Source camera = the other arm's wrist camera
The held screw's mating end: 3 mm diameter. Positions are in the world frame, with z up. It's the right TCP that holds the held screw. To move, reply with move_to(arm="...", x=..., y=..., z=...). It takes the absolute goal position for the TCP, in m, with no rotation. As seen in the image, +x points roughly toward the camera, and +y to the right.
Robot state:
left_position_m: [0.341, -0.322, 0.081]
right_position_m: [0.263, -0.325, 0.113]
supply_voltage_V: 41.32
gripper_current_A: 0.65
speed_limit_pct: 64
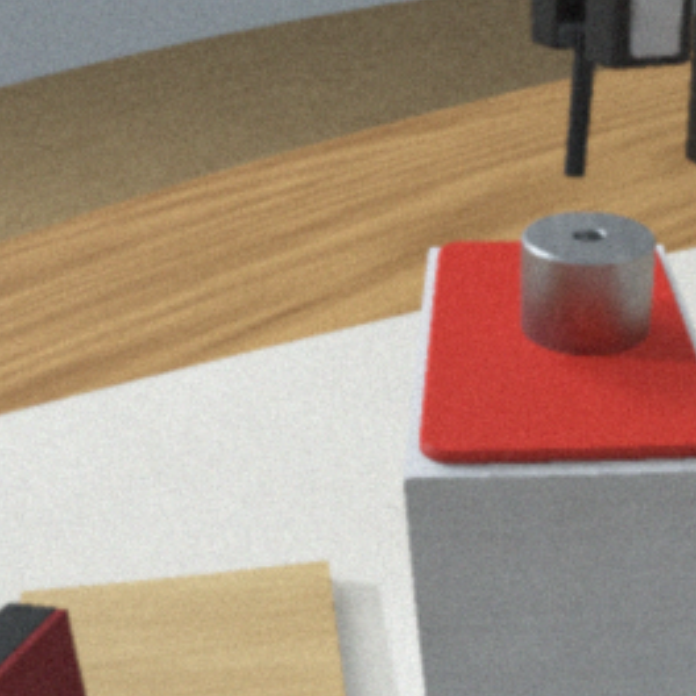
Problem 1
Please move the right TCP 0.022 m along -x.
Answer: move_to(arm="right", x=0.241, y=-0.325, z=0.113)
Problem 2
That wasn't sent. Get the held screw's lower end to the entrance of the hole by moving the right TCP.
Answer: move_to(arm="right", x=0.268, y=-0.323, z=0.106)
